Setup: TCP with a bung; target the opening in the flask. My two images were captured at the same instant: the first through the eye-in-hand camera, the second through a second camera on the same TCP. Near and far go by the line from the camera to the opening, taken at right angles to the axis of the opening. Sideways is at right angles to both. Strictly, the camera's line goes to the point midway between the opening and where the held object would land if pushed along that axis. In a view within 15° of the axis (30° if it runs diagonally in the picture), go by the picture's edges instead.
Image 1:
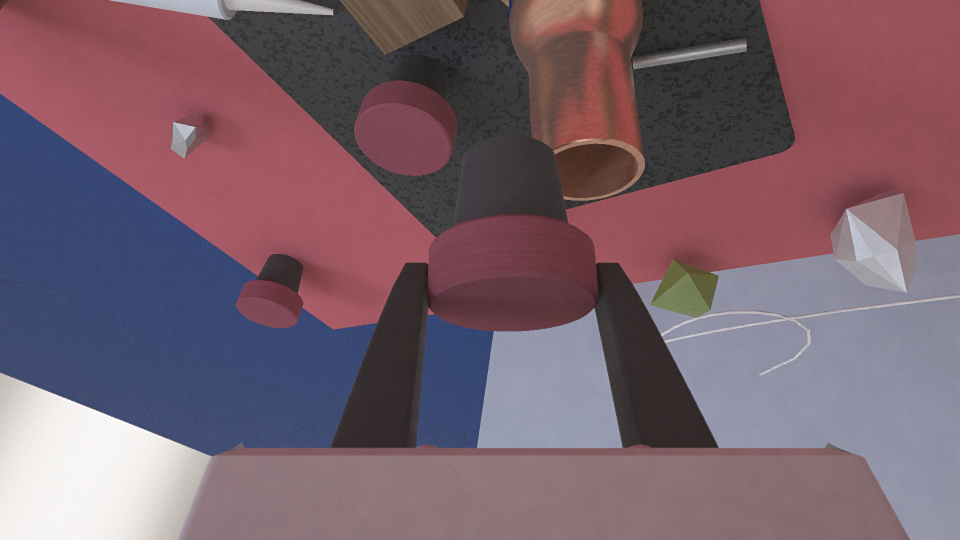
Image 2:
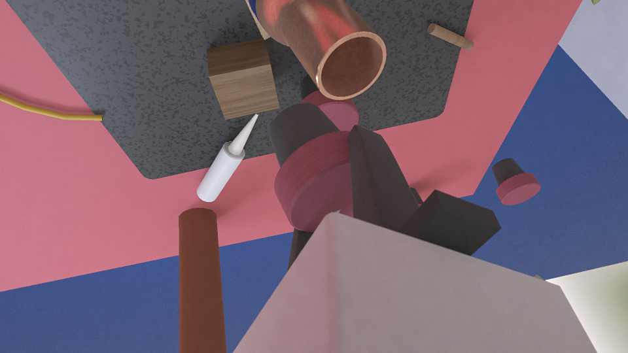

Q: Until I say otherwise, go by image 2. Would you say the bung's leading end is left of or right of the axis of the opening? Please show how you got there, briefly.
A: Leading end at (296, 126), opening at (352, 68)
Gap along the axis ≈ 12.3 mm
Pushed straight in, it lands at (287, 110)
Its miss has a component of 77.4 px left
Scale that way ≈ 2.12 px/mm
Offset = 77.4 / 2.12 = 36.5 mm
=> left
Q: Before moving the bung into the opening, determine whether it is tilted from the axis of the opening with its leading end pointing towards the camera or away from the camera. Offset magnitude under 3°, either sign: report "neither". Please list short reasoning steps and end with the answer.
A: If it were straight, the bung would be seen about 47° from end-on
It's seen about 48° from end-on
Its tail end leans 48 - 47 = 1° away from the camera, so its leading end points towards the camera
=> neither
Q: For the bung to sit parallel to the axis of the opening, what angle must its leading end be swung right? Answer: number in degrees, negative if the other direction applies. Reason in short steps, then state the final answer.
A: Leading end at (296, 126)
30 mm back along its center line: (324, 172)
If it were straight, that would be at (323, 172)
The difference has a component of 1.0 px right
At about 2.37 px/mm, that's 1.0 / 2.37 = 0.4 mm
Its tail end leans asin(0.4 / 30) = 1° that way, so its leading end points left
=> 1
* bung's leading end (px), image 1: (509, 162)
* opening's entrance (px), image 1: (588, 172)
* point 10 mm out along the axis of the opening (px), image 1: (590, 198)
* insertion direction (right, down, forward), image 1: [0.00, -0.91, 0.41]
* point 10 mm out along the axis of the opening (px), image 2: (362, 80)
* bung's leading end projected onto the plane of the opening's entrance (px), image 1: (508, 128)
